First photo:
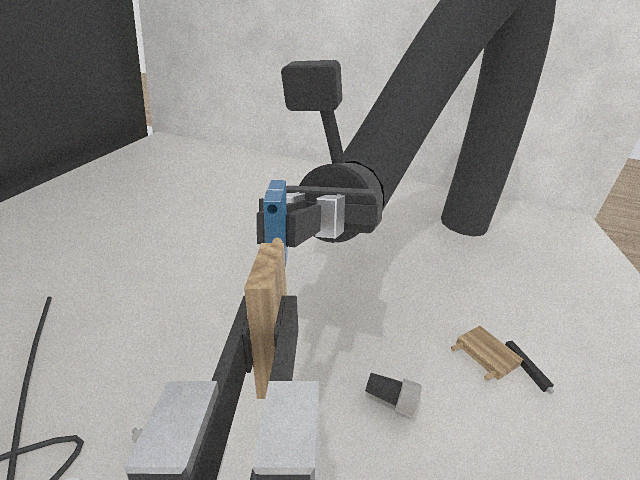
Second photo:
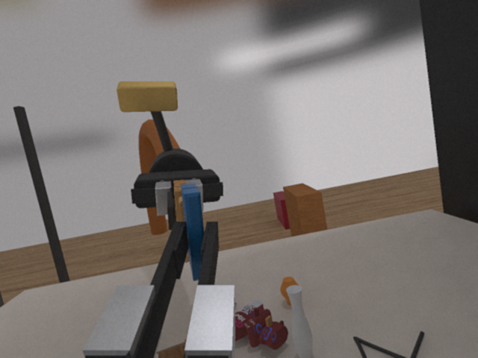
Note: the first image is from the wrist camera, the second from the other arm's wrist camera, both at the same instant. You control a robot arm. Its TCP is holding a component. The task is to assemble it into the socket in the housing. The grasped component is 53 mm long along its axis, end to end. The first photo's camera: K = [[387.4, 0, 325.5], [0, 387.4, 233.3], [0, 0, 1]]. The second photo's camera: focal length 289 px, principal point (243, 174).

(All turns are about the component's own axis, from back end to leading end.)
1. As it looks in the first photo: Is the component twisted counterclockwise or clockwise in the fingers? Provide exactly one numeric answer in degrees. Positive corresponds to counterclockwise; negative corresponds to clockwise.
0

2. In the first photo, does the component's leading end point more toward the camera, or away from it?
away

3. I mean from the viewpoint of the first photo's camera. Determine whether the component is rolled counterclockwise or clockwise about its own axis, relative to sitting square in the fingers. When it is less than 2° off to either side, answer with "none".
none

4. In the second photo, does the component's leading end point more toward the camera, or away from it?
toward

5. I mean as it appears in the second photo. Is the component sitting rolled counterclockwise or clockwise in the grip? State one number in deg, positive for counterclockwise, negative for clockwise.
0
